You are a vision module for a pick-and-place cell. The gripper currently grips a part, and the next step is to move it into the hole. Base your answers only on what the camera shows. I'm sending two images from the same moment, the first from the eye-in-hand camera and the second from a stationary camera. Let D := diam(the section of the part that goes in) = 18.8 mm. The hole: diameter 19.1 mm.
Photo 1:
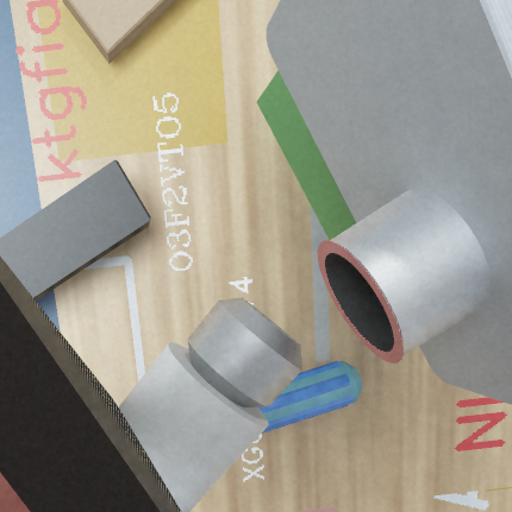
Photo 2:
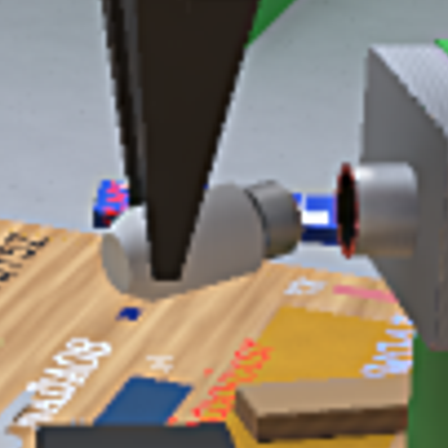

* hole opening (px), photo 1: (358, 303)
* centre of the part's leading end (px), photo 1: (271, 321)
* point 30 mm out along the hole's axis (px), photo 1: (204, 399)
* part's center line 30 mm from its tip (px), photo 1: (164, 447)
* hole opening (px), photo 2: (346, 210)
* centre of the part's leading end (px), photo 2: (288, 214)
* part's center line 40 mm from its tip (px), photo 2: (146, 254)
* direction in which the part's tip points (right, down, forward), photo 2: [0.90, -0.19, 0.39]
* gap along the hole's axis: 13.2 mm
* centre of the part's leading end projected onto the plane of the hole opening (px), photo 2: (341, 214)
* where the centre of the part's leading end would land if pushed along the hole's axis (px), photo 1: (339, 278)
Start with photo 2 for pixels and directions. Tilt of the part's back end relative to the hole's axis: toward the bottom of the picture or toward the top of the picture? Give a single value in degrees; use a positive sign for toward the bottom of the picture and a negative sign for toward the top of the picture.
13
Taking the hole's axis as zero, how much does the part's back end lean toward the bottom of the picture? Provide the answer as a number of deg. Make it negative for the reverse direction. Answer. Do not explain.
13
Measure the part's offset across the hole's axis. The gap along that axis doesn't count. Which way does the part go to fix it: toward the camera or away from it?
Toward the camera, 5.4 mm.
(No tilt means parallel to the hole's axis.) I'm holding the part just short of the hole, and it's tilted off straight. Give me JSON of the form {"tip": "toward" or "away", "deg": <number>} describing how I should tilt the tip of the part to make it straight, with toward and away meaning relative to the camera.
{"tip": "toward", "deg": 16}
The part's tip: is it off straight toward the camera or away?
Away, by 16°.
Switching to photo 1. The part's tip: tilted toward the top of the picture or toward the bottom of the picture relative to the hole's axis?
up
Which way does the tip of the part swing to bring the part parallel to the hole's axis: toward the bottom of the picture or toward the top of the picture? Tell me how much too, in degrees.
down, 18°
